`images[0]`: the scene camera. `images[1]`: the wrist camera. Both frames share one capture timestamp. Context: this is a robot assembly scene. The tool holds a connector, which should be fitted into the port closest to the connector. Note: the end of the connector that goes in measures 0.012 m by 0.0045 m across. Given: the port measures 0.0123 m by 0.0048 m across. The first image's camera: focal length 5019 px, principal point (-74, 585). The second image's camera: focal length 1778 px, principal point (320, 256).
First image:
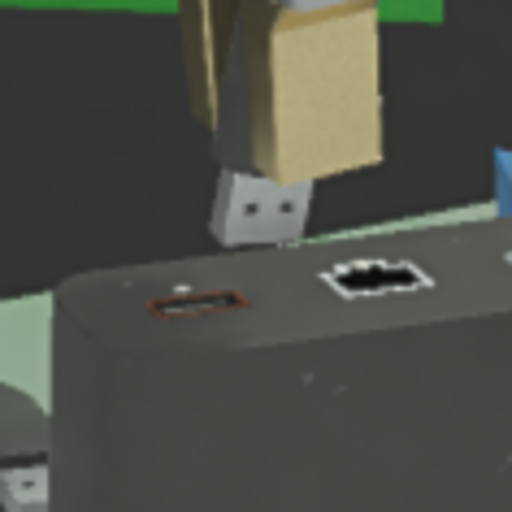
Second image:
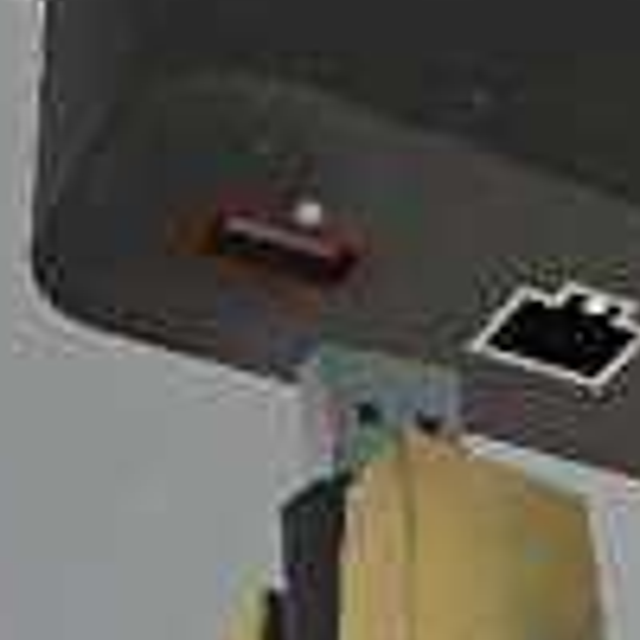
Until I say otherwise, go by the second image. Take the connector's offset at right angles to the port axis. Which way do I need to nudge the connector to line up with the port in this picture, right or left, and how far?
Left, 7 mm

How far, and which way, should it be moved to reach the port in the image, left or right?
7 mm left

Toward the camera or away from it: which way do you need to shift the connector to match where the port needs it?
Toward

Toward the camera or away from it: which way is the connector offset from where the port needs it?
Away

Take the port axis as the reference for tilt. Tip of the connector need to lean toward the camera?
No
